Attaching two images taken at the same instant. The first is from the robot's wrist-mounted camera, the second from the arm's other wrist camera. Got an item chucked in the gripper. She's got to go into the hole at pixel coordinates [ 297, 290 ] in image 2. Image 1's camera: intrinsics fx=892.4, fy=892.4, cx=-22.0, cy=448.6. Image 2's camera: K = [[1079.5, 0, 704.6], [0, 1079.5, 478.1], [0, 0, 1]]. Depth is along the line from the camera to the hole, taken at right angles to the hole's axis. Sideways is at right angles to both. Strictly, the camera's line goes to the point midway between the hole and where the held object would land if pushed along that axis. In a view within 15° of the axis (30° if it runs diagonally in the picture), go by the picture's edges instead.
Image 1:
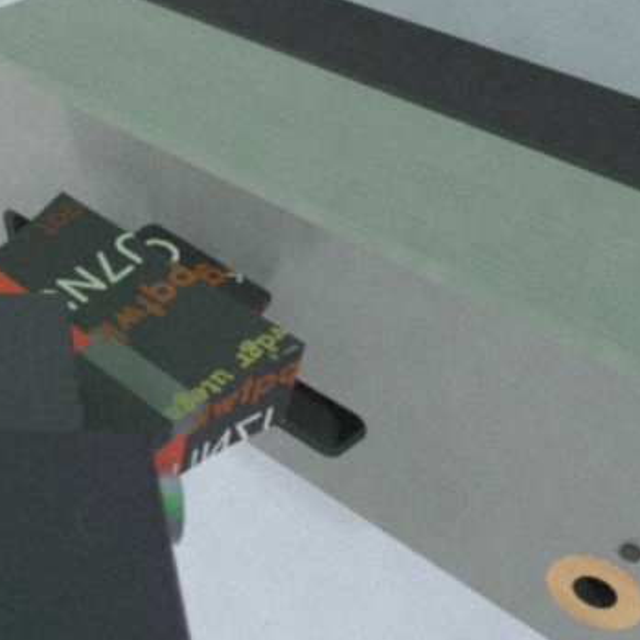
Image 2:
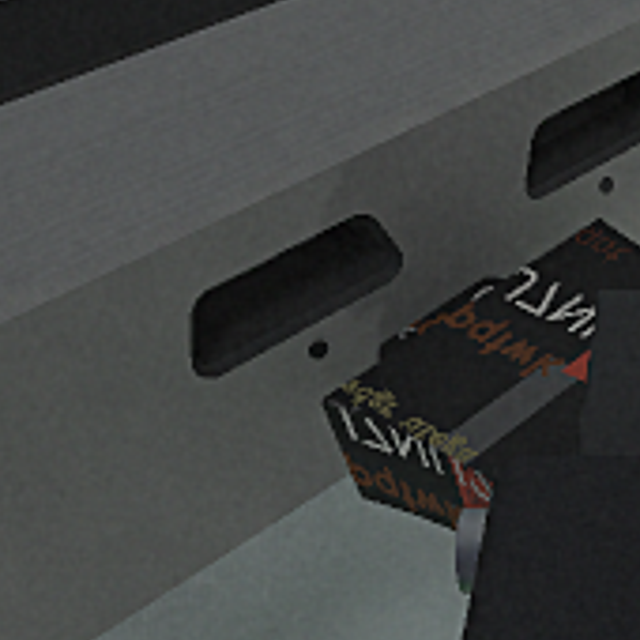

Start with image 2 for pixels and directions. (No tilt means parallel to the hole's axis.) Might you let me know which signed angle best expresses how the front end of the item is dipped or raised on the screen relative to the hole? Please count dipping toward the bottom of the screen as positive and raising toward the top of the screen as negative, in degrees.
+6°

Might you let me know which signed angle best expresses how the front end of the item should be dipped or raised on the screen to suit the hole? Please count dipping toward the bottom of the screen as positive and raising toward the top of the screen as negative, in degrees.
-6°

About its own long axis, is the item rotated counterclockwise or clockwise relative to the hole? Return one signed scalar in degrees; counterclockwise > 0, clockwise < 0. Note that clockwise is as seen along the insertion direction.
0

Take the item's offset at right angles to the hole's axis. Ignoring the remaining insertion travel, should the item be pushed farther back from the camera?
No.

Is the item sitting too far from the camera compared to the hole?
Yes

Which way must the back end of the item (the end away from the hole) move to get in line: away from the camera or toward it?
Away from the camera

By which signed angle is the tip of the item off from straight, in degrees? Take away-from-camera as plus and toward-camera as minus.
+4°

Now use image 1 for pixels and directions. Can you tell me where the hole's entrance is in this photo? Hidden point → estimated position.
(279, 398)

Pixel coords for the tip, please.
(208, 273)

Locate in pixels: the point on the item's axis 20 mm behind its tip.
(92, 352)

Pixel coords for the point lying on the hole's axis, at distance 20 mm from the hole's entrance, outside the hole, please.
(181, 478)

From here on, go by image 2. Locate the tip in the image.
(441, 329)

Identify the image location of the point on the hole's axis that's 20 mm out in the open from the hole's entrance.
(427, 387)

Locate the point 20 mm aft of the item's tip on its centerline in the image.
(570, 392)

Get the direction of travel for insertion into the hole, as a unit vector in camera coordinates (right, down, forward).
[-0.74, -0.50, 0.45]

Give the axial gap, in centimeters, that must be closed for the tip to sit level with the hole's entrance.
0.09 cm

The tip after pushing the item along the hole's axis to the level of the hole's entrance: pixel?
(436, 325)

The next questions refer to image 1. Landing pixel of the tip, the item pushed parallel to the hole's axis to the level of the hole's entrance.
(212, 270)
